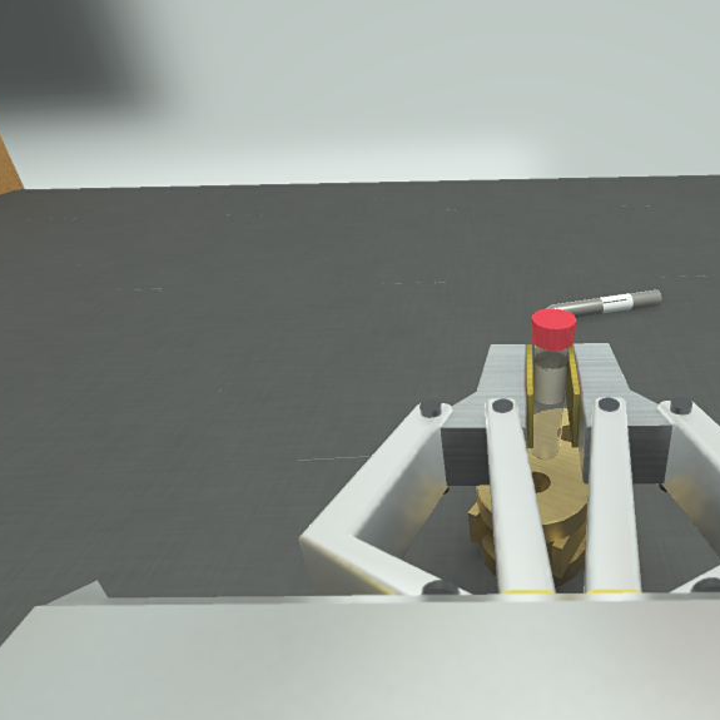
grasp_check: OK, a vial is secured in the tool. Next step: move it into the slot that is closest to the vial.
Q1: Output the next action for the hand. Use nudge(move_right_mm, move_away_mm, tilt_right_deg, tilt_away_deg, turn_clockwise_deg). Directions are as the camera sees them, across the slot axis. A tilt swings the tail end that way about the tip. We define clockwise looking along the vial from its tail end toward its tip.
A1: nudge(-2.7, -0.9, -3, 2, 0)
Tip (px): [544, 456]
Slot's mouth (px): [534, 482]
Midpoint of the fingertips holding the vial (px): [549, 369]
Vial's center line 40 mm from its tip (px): [552, 335]
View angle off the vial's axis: 48°
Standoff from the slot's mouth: 9.2 mm
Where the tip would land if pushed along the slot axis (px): [543, 480]
